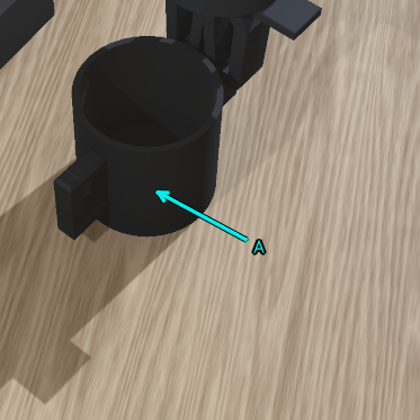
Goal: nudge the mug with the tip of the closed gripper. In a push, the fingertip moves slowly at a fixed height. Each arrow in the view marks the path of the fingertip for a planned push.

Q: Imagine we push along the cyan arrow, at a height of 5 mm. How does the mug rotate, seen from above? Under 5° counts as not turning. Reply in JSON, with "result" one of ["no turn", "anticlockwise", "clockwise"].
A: {"result": "no turn"}
